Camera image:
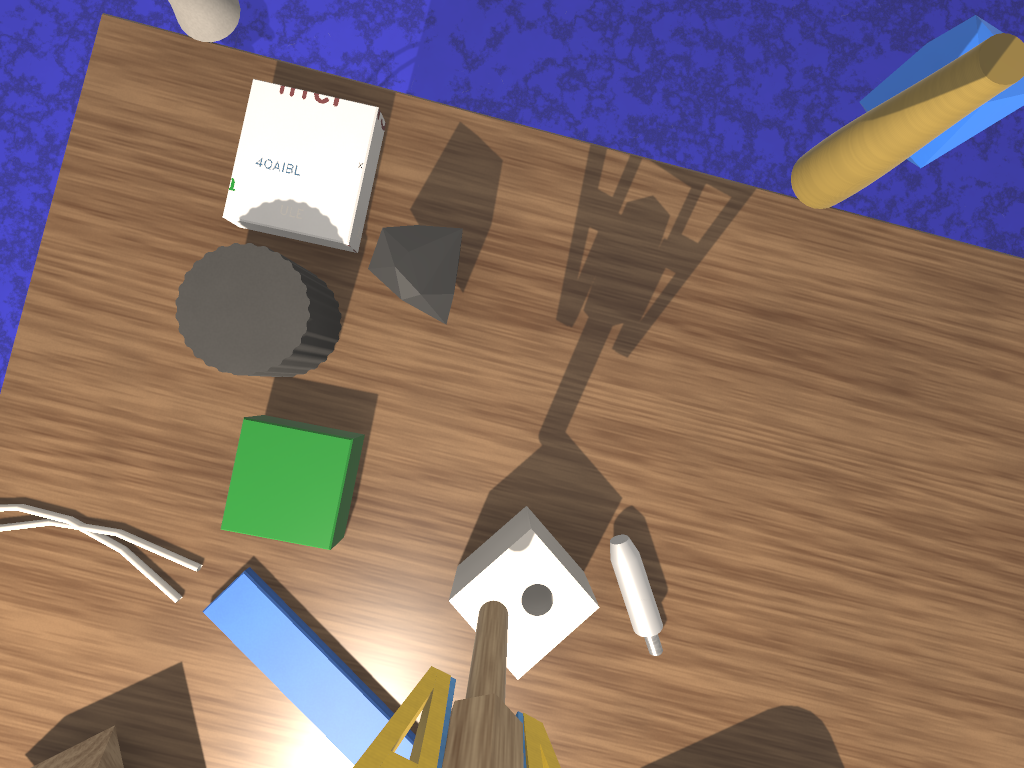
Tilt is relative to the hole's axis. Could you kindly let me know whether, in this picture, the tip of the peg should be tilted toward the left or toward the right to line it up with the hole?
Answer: The tip should be tilted toward the left.
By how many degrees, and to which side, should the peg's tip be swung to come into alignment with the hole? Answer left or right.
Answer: 2 degrees, left
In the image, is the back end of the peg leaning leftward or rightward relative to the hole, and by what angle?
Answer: Leftward, 2°
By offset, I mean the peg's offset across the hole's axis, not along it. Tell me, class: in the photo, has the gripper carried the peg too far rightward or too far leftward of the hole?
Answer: It has carried it too far leftward.
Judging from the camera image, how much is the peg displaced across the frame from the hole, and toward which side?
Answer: 14.6 mm toward the left
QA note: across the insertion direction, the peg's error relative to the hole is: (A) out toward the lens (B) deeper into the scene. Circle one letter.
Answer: A
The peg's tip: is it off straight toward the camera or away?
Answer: Toward, by 2°.
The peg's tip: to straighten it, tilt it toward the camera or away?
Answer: Away, by 2°.
